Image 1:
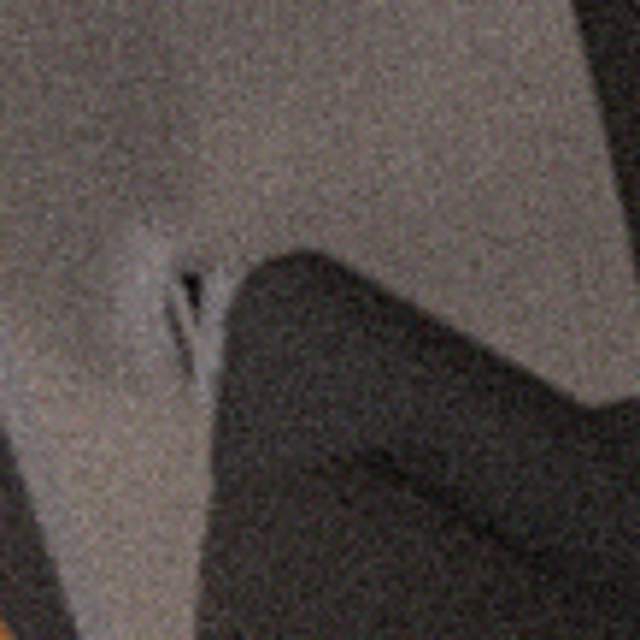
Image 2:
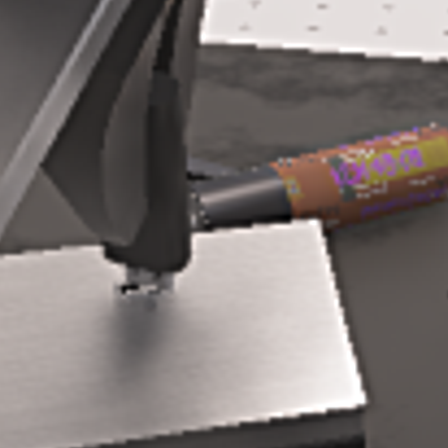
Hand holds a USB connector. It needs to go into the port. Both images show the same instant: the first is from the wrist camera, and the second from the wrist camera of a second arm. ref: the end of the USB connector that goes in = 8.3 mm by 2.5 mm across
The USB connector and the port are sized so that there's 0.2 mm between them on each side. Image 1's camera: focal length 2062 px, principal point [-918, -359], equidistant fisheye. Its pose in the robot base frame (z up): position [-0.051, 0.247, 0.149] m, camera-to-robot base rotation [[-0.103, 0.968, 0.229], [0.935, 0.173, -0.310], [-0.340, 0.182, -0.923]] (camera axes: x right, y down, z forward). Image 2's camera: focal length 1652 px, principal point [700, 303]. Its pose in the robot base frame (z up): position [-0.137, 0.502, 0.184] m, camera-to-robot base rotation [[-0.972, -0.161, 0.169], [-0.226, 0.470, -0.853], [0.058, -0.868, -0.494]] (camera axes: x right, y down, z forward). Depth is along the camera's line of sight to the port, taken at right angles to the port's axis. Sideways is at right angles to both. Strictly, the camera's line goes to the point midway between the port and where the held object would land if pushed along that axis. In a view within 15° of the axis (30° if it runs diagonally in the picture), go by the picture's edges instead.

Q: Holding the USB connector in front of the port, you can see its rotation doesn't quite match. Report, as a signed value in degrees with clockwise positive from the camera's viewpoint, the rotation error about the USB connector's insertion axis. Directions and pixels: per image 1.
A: +26 degrees
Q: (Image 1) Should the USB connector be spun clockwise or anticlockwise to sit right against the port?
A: anticlockwise
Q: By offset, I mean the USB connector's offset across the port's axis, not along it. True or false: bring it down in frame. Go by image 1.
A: True
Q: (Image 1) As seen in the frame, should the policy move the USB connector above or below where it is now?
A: Below
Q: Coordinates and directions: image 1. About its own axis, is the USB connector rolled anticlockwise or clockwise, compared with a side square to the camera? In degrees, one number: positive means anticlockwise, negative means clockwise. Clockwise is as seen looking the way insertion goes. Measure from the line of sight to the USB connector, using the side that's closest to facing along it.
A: 35
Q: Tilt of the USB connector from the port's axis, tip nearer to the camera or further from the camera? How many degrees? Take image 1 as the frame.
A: Further, 1°
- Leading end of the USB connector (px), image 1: [214, 332]
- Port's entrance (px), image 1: [197, 336]
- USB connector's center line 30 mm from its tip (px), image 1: [508, 542]
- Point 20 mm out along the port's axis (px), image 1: [378, 465]
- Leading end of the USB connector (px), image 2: [150, 282]
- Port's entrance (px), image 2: [146, 286]
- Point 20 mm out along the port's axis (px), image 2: [138, 205]
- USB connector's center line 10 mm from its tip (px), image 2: [146, 242]
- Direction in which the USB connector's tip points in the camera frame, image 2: [-0.19, 0.65, 0.74]
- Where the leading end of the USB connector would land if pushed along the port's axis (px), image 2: [150, 288]
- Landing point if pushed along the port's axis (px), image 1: [201, 323]
